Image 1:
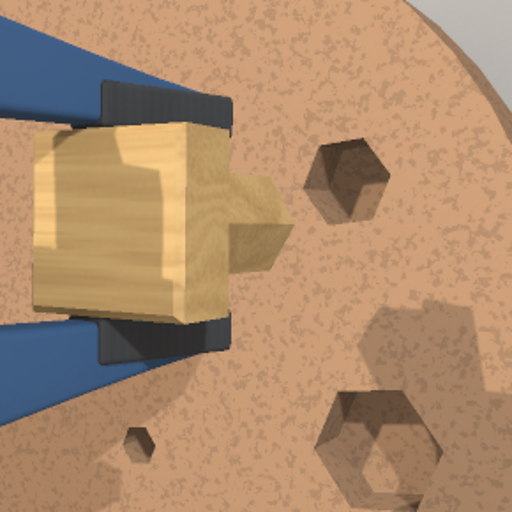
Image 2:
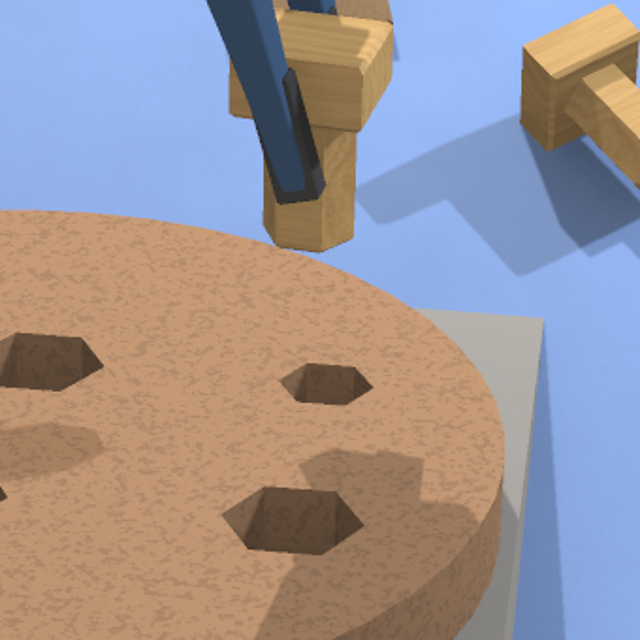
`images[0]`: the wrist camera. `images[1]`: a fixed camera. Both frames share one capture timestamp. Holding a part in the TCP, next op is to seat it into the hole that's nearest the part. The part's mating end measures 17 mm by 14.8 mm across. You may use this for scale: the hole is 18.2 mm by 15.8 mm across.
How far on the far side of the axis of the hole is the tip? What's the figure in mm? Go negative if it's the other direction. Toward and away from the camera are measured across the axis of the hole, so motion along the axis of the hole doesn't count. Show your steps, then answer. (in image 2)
Image 2: tip at (308, 235), hole at (326, 384)
Image 1: tip at (248, 223), hole at (345, 182)
Let g be the gap along the axis, d the offset away from image 2's camera, and s the offset to the right in image 2
s ≈ -4.1 mm
In image 2 it looks 27.0 mm out along the axis: 0.88 g + 0.48 d = 27.0
In image 1 it looks 8.4 mm across the axis (down is positive): -0.94 d - 0.35 s = 8.4
Solving: g = 34.7 mm, d = -7.4 mm
=> -7.4
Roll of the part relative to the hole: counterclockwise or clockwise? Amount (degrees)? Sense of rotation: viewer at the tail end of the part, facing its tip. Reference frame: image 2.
7 degrees clockwise
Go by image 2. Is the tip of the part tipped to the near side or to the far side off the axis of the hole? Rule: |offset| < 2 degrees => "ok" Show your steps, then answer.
If it were straight, the part would be seen about 64° from end-on
It's seen about 64° from end-on
Its tail end leans 64 - 64 = 0°
=> ok
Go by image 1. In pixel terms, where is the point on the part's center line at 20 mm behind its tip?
(181, 222)
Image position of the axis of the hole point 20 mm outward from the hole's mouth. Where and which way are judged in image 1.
(301, 177)
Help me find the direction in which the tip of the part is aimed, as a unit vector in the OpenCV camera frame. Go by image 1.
[0.54, 0.02, 0.84]
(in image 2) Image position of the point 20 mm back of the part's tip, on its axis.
(310, 134)
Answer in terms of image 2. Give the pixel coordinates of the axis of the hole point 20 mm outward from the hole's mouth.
(328, 289)
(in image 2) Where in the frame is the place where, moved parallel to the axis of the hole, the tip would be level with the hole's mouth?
(304, 402)
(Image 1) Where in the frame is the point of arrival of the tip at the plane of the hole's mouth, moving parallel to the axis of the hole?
(334, 224)
